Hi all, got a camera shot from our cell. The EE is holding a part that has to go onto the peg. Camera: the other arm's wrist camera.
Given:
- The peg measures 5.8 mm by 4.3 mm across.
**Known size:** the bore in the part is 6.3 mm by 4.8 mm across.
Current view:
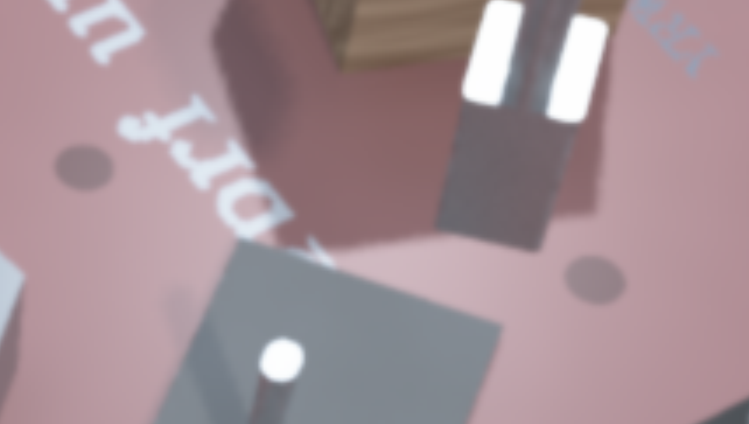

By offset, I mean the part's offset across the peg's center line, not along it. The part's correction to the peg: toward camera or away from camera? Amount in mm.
Toward camera, 6.7 mm.
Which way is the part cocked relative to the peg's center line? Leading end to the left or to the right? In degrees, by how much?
right, 3°
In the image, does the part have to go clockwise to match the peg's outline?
Yes.
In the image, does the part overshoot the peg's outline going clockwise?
No.
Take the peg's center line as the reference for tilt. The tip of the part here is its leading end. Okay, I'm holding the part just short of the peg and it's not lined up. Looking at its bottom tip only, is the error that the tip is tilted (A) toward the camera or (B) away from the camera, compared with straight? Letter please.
B
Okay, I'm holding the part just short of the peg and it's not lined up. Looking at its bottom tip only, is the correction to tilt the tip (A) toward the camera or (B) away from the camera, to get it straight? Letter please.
A
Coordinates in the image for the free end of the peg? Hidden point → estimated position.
(282, 360)
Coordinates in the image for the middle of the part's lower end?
(498, 197)
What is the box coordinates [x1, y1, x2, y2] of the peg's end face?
[262, 341, 301, 379]
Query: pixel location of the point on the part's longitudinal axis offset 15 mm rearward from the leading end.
(523, 105)
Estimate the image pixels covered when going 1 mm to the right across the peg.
8.1
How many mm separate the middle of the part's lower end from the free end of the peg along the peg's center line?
30.1 mm
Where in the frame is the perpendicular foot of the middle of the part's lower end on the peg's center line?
(321, 198)
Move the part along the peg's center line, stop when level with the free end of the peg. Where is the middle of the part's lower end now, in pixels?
(442, 359)
